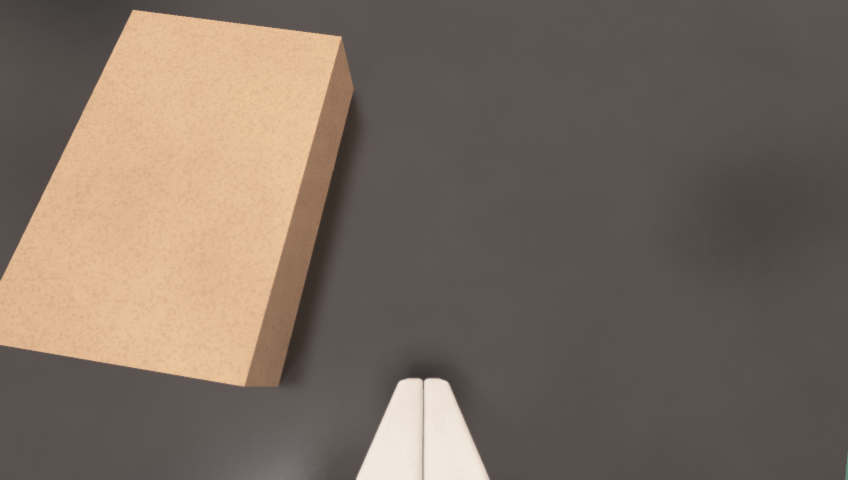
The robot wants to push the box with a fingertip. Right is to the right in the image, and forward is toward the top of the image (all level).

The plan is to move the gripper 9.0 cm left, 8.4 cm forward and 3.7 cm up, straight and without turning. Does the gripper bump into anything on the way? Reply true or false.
true

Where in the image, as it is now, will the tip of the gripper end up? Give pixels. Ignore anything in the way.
(78, 46)

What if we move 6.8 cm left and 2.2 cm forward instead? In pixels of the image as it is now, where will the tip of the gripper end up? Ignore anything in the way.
(193, 307)

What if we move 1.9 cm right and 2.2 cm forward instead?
(486, 306)

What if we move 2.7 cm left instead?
(326, 384)

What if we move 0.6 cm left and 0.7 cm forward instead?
(401, 357)
